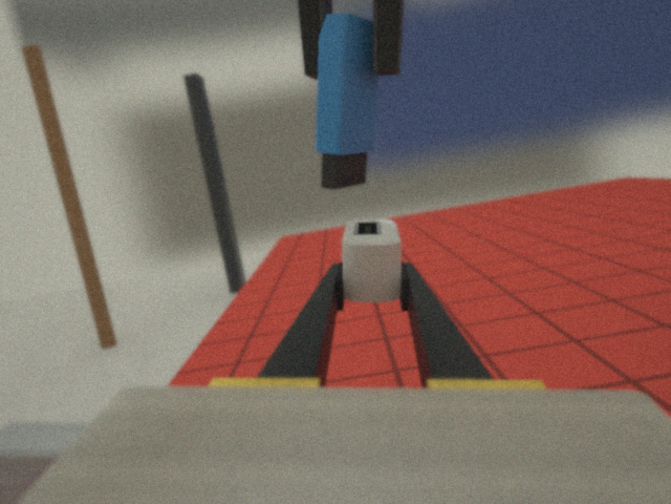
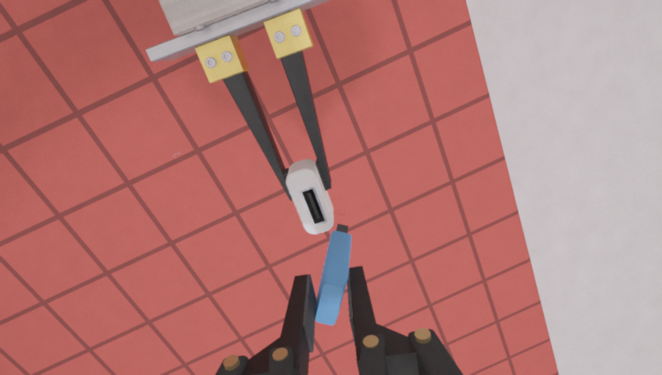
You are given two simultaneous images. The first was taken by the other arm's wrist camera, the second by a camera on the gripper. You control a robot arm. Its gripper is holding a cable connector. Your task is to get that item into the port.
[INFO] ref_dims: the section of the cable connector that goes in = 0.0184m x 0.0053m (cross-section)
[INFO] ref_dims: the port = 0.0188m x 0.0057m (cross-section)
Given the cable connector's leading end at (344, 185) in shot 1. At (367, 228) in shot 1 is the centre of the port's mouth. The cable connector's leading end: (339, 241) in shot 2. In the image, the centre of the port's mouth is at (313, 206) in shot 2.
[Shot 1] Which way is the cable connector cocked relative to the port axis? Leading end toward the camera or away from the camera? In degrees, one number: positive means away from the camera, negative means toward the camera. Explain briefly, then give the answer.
If it were straight, the cable connector would be seen about 84° from end-on
It's seen about 81° from end-on
Its tail end leans 84 - 81 = 3° toward the camera, so its leading end points away from the camera
So: +3
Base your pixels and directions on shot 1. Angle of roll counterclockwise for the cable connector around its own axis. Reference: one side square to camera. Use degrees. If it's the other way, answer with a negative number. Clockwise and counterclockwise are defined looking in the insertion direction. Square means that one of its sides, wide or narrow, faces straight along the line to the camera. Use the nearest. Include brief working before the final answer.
Across its leading end, its midline runs from (337, 184) to (350, 186)
Square to the camera, that would run from (336, 185) to (352, 186)
So it's rolled about 33° clockwise
So: -33
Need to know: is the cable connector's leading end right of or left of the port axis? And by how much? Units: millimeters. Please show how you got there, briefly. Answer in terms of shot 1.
Leading end at (344, 185), port at (367, 228)
Gap along the axis ≈ 11.1 mm
Pushed straight in, it lands at (344, 219)
Its miss has a component of 22.4 px left
Scale that way ≈ 3.18 px/mm
Offset = 22.4 / 3.18 = 7.0 mm
So: Left, 7.0 mm
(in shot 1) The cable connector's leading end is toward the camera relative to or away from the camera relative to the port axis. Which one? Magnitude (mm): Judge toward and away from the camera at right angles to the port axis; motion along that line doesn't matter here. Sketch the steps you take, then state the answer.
Shot 1: leading end at (344, 185), port at (367, 228)
Shot 2: leading end at (339, 241), port at (313, 206)
Let g be the gap along the axis, d the offset away from shot 1's camera, and s the offset to the right in shot 1
s ≈ -7.0 mm
In shot 1 it looks 14.0 mm out along the axis: 0.98 g + 0.19 d = 14.0
In shot 2 it looks 15.4 mm out along the axis: 0.43 g + 0.81 d + 0.41 s = 15.4
Solving: g = 11.0 mm, d = 16.7 mm
So: Away, 16.7 mm
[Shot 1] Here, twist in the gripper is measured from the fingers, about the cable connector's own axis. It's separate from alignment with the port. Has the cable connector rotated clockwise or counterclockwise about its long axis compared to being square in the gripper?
Clockwise
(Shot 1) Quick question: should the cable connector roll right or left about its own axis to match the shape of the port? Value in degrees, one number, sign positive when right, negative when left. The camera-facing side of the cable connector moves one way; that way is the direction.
+31
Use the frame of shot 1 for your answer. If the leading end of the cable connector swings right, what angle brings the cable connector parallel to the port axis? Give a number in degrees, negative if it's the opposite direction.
+4
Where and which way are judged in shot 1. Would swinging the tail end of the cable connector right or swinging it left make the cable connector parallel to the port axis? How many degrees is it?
Left, 4°
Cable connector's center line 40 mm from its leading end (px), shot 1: (350, 54)
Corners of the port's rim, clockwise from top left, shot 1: (358, 222), (376, 222), (377, 234), (357, 234)
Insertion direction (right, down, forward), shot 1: [0.03, 0.98, 0.22]
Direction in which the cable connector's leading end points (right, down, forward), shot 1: [-0.04, 0.96, 0.29]
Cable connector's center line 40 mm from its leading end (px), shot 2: (331, 289)
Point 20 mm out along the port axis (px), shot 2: (311, 225)
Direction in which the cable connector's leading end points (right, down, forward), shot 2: [0.09, -0.35, 0.93]
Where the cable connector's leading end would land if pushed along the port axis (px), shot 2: (338, 230)
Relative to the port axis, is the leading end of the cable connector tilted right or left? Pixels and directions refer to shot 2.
Right
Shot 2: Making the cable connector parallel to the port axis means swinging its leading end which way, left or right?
Left
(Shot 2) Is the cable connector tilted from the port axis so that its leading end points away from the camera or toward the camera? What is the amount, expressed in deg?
Away, 2°
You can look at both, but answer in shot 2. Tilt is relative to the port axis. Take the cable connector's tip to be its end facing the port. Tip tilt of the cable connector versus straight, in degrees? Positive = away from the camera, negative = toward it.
+2°
